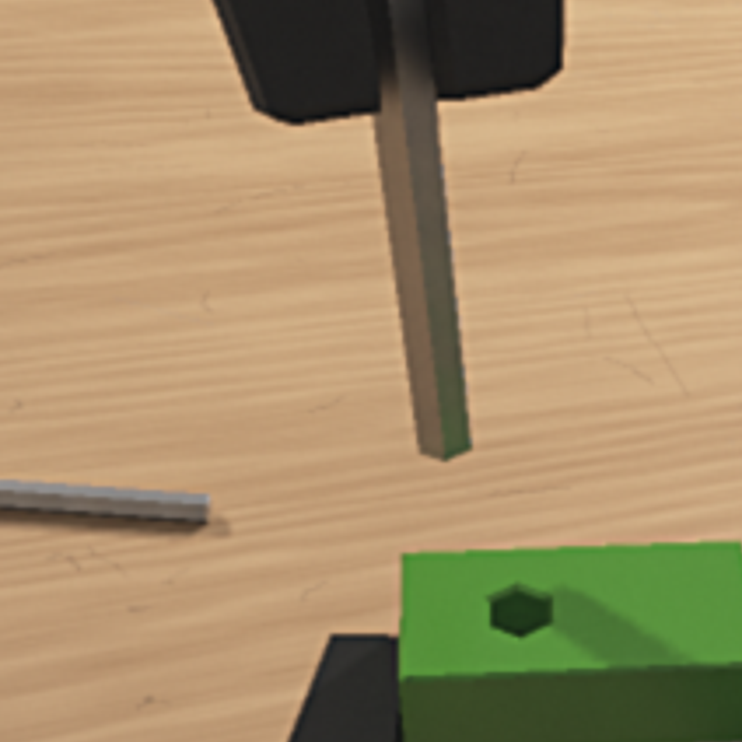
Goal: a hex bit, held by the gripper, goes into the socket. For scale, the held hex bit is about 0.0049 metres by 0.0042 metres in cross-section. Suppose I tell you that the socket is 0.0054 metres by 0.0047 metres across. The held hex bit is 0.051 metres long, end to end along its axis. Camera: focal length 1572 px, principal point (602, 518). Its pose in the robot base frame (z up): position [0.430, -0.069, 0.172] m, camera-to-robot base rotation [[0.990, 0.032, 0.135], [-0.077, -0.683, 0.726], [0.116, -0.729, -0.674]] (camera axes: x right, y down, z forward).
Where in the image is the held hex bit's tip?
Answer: (445, 444)

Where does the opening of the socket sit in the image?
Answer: (519, 610)

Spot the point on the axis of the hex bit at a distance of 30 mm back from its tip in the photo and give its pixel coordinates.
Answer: (404, 109)

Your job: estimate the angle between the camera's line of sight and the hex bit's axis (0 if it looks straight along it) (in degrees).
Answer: 47 deg

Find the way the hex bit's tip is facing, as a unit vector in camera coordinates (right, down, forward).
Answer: [0.02, 0.70, 0.72]

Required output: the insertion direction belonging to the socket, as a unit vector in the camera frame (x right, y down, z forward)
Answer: [-0.02, 0.72, 0.70]

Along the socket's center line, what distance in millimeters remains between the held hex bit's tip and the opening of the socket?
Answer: 11.1 mm

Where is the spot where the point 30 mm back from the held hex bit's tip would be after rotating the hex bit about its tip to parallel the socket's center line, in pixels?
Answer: (424, 103)

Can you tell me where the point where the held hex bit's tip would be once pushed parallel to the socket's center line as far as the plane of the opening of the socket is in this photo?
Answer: (451, 542)

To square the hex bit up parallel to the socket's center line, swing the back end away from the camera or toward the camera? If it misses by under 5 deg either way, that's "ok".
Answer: ok

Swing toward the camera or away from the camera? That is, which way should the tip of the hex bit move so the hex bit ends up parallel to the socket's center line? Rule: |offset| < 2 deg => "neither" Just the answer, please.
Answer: neither

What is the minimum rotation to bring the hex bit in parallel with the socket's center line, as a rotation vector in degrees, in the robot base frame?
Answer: [-1, 2, 0]

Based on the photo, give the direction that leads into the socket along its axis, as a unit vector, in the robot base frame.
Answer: [0.10, 0.02, -1.00]

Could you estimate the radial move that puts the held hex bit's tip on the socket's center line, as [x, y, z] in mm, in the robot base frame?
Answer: [5.4, -8.1, 0.4]

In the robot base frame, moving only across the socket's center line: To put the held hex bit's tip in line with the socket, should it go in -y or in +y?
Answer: -y

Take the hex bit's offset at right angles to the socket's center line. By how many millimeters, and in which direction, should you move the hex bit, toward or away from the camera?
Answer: 8.1 mm toward the camera

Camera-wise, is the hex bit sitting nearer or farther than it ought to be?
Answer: farther

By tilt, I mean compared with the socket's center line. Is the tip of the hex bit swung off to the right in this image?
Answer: Yes.

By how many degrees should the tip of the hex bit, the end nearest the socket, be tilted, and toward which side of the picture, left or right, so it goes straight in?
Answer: 2° to the left
